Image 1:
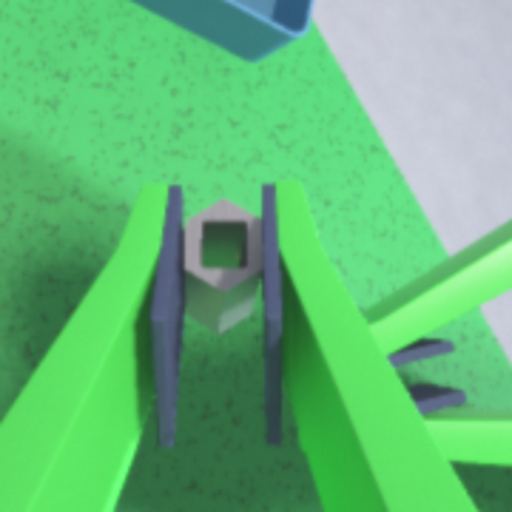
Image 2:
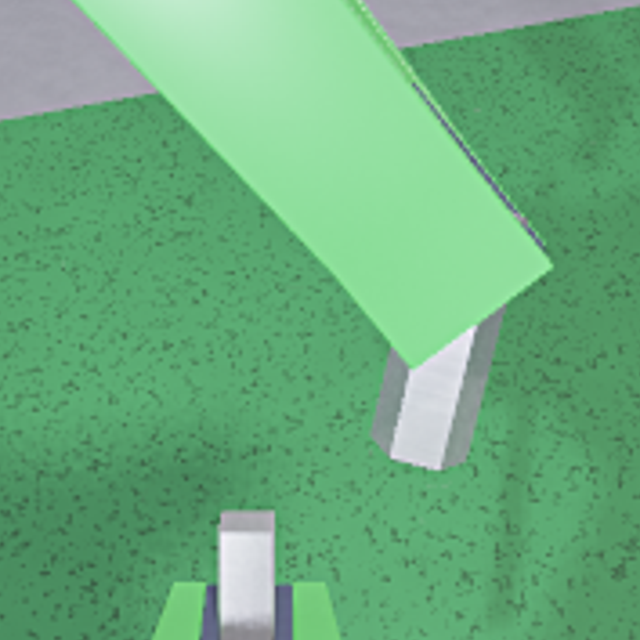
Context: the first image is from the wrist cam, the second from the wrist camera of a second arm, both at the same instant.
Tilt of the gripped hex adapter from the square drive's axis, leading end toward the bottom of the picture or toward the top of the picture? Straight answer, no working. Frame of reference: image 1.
Down

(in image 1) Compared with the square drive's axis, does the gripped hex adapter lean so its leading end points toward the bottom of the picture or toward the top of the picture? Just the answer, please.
Down

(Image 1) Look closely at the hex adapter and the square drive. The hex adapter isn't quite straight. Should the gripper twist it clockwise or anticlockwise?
anticlockwise

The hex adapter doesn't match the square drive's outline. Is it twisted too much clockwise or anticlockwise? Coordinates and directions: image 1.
clockwise

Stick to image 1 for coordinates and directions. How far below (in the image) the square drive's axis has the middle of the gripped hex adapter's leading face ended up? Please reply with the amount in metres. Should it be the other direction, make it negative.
-0.0176

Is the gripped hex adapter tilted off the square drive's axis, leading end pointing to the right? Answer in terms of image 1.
No

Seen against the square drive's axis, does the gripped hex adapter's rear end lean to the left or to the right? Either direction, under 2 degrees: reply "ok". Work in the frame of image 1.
Right
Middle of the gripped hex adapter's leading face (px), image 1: (218, 294)
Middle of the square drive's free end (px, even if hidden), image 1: (357, 407)
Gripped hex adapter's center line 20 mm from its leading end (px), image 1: (221, 266)
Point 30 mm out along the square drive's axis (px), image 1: (383, 437)
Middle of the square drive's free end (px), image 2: (247, 521)
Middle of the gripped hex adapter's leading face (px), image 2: (417, 450)
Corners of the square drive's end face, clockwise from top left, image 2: (221, 511), (275, 511), (274, 532), (218, 532)
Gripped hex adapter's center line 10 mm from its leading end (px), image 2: (434, 380)
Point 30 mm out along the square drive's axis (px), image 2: (246, 266)
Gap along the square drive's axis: 0.0020 m
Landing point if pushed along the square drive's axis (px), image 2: (416, 465)
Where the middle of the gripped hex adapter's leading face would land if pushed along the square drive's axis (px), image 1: (218, 293)
